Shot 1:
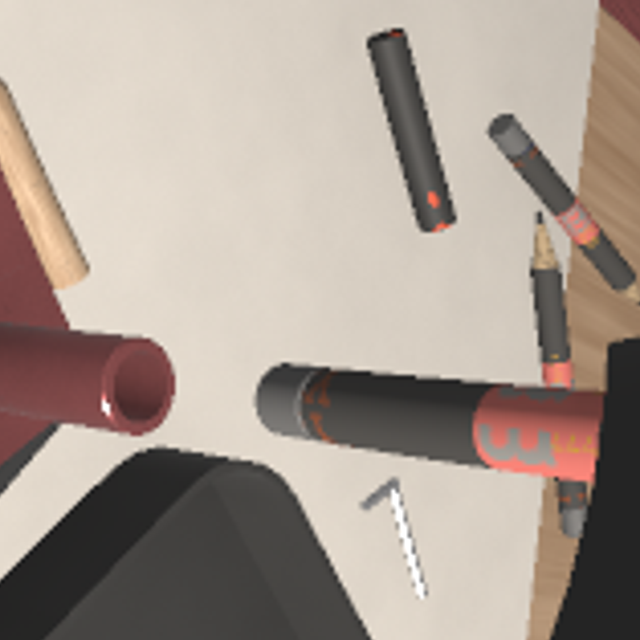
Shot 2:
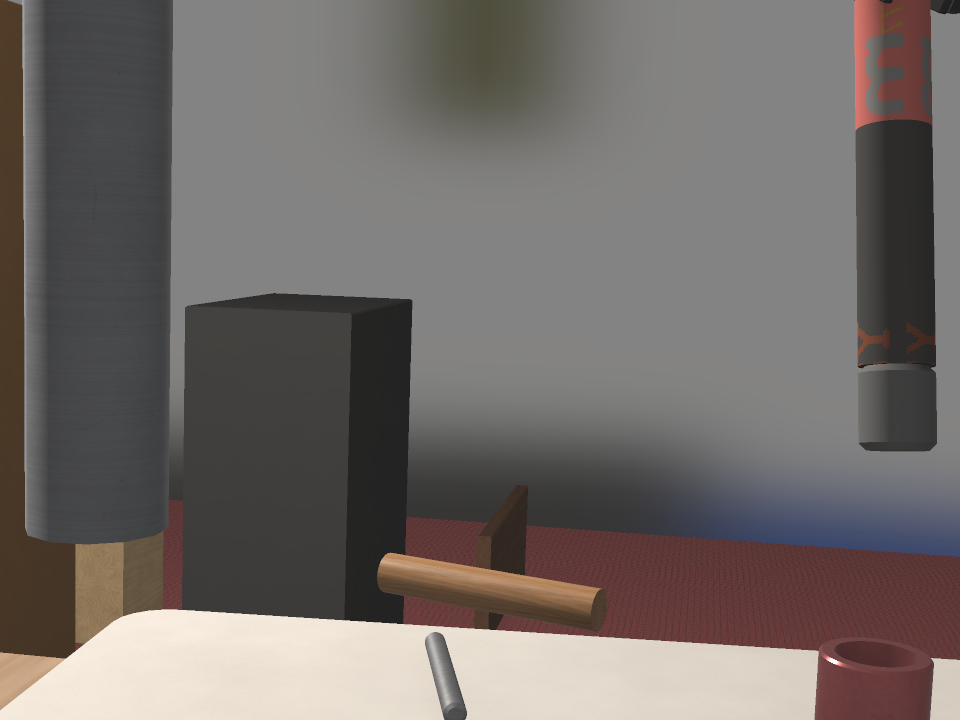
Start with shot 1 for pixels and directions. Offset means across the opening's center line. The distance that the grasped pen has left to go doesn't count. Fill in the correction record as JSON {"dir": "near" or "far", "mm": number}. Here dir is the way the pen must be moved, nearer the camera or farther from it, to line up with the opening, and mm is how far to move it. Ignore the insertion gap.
{"dir": "near", "mm": 1}

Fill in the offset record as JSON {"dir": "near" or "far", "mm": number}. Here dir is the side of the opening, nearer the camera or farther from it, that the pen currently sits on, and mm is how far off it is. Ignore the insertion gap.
{"dir": "far", "mm": 1}

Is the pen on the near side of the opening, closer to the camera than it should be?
No

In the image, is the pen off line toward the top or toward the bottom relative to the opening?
Toward the top

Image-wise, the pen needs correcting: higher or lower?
Lower

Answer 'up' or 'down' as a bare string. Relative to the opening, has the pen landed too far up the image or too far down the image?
up

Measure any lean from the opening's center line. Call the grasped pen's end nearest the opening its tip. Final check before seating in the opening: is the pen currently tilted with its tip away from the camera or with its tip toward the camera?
It is tilted with its tip 12° away from the camera.

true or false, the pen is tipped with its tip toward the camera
false

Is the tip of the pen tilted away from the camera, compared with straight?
Yes
